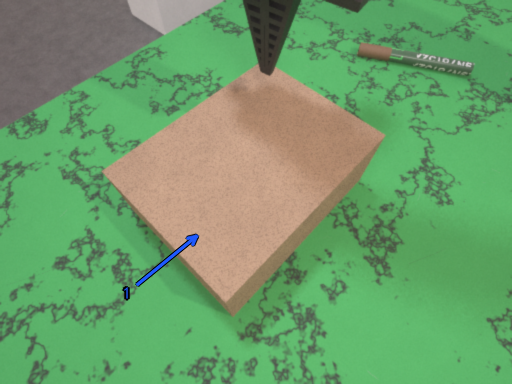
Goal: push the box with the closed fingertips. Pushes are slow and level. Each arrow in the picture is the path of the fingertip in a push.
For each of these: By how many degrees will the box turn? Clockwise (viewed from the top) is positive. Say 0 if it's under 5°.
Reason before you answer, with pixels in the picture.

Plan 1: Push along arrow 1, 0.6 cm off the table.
Center of mass: (249, 176)
Path: (137, 284) to (196, 236)
The line of the push goes through the center of mass.
That leaves almost no lever to turn it.
Answer: 0
